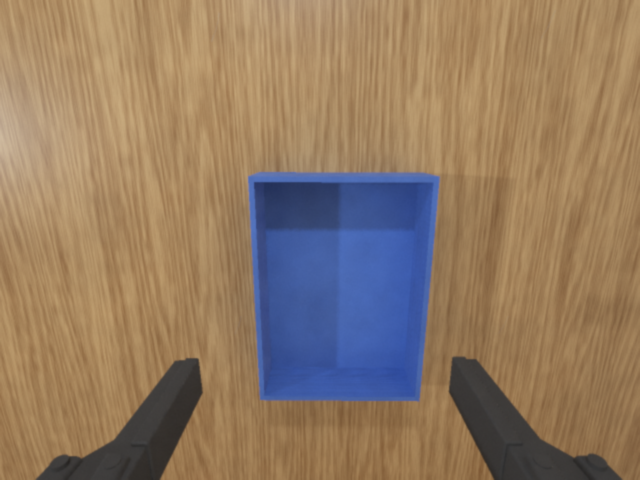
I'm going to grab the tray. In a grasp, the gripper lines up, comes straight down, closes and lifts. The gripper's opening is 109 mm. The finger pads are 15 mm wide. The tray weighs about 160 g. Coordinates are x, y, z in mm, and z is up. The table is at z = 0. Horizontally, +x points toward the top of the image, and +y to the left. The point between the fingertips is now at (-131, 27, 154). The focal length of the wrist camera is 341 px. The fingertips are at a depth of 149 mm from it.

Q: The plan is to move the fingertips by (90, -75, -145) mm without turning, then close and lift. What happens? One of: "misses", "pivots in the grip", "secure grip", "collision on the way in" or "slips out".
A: misses

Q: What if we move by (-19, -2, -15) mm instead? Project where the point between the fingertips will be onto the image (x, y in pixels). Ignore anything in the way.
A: (328, 389)

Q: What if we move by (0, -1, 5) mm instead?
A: (327, 382)

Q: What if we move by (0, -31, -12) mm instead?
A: (390, 359)

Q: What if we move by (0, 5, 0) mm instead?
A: (314, 374)
